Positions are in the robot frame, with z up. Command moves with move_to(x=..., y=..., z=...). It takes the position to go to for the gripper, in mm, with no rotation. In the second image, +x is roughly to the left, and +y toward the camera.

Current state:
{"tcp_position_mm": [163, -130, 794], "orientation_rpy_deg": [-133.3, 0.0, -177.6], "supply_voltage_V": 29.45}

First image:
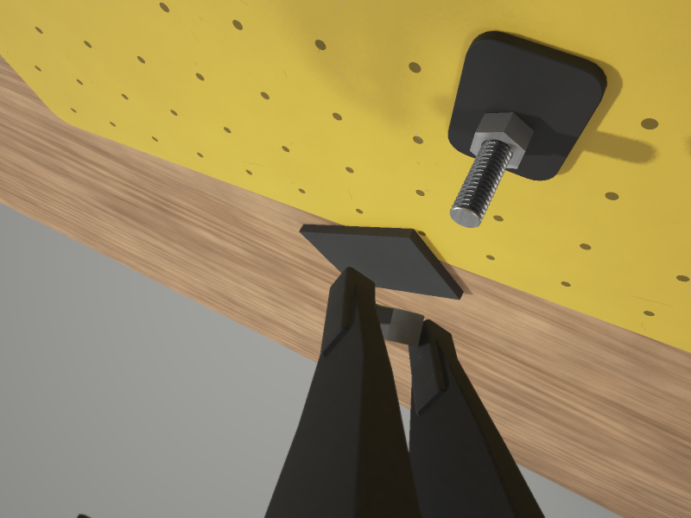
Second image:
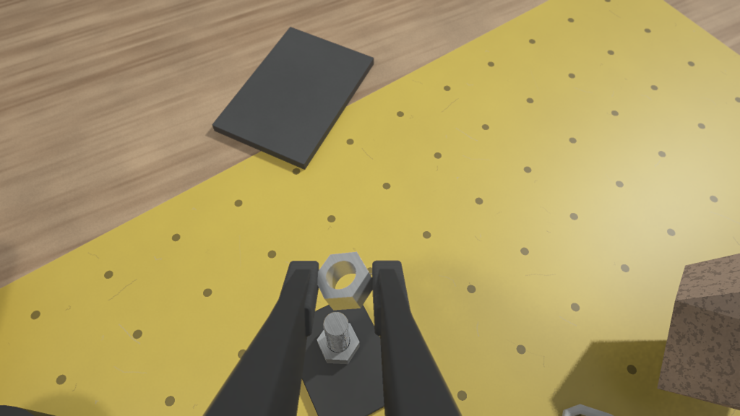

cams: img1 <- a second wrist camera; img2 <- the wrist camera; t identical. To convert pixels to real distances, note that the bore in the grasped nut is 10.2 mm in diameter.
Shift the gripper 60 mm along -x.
move_to(x=103, y=-130, z=794)
